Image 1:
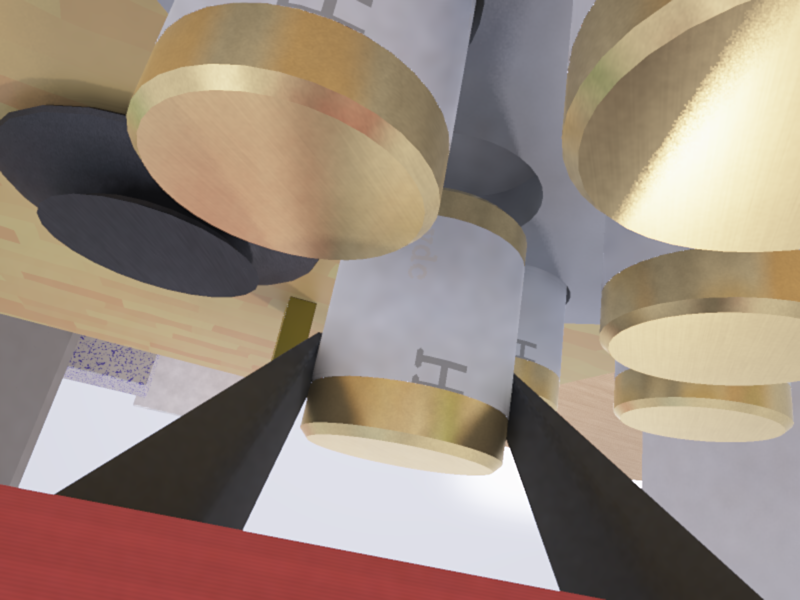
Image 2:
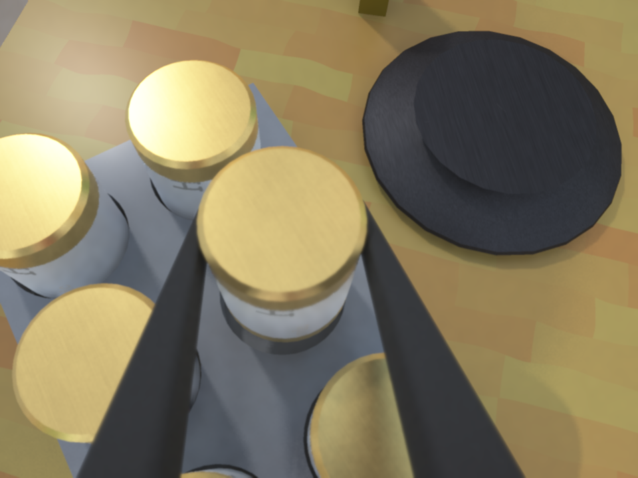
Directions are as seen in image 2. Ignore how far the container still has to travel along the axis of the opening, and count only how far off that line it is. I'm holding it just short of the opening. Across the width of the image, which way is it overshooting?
To the right.
